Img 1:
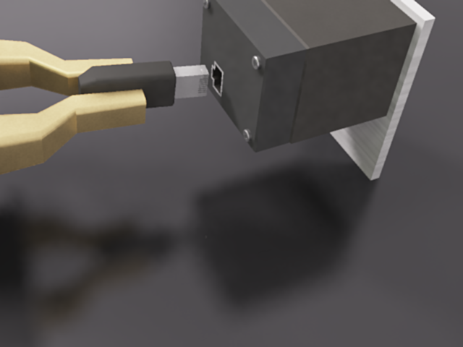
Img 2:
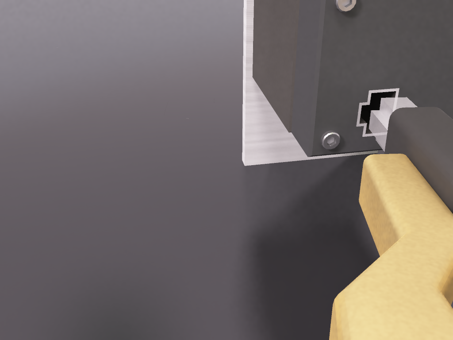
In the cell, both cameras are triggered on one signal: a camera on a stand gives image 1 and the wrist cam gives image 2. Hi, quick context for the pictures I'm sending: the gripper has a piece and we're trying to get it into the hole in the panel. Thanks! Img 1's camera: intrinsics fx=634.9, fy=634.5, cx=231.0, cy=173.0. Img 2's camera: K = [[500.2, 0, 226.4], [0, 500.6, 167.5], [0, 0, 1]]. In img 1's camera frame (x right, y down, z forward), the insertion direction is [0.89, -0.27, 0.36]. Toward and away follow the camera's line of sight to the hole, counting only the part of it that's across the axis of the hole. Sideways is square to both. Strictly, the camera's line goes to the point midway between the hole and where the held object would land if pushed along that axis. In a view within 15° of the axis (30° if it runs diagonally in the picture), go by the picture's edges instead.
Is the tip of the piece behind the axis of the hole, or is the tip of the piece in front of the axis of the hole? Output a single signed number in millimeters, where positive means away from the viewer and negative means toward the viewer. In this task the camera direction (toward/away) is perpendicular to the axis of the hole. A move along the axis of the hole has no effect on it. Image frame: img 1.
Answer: -0.6
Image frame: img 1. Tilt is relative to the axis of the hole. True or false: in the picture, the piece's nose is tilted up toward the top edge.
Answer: False
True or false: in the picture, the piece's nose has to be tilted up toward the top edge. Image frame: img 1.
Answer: True
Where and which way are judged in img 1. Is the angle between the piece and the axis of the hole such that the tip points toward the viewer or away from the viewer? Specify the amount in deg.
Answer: toward, 4.3°
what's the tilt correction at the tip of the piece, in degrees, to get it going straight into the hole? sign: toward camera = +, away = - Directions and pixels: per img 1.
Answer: -4.3°
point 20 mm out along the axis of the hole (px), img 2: (417,146)
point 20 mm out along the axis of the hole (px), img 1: (175,89)
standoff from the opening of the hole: 5.9 mm
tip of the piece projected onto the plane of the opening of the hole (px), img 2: (380,109)
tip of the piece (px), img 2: (390,118)
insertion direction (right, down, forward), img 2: [-0.18, -0.49, 0.85]
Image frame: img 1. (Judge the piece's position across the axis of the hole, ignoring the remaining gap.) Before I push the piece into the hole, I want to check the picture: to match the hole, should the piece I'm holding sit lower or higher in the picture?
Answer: lower
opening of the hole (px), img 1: (217,79)
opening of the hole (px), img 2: (380,112)
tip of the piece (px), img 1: (205,80)
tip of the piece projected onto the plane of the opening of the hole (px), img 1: (218,77)
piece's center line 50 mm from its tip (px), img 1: (88,90)
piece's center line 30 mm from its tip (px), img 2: (437,171)
